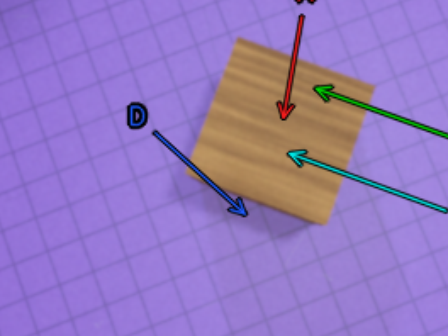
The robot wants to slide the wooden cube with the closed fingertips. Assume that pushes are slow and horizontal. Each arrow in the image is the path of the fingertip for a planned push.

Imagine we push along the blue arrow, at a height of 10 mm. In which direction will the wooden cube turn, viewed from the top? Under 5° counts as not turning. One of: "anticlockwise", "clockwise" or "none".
anticlockwise
